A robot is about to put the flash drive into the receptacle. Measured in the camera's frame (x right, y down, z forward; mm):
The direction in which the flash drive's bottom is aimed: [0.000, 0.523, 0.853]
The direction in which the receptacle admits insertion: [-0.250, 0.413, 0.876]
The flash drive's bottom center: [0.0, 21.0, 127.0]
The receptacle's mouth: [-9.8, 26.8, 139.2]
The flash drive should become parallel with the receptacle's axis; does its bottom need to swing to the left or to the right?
Left
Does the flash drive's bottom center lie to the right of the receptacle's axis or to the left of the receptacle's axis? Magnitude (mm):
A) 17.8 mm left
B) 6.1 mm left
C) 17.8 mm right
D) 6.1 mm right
D
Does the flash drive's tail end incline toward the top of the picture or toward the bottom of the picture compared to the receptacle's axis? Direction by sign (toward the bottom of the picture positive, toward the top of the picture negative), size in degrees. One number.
-6
